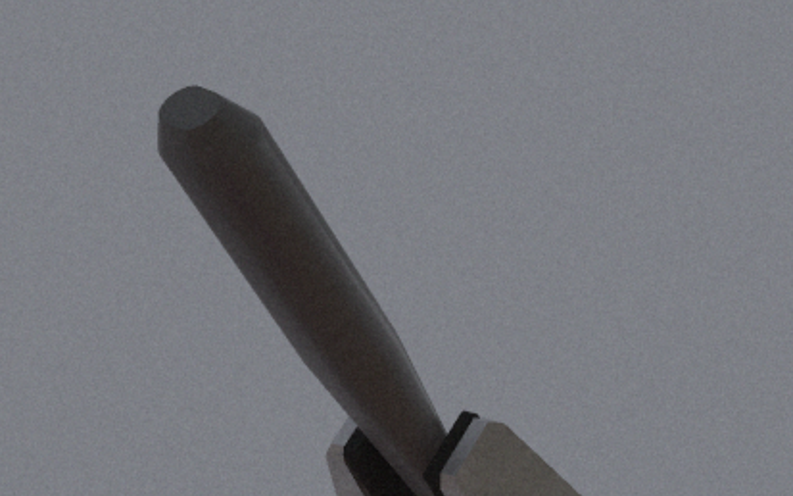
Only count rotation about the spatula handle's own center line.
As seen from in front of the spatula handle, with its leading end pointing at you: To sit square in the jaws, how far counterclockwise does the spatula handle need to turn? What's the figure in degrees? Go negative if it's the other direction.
12

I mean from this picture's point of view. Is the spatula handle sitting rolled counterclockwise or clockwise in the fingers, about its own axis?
Clockwise

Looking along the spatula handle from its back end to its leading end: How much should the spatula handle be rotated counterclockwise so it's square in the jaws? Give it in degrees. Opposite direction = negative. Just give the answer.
-12
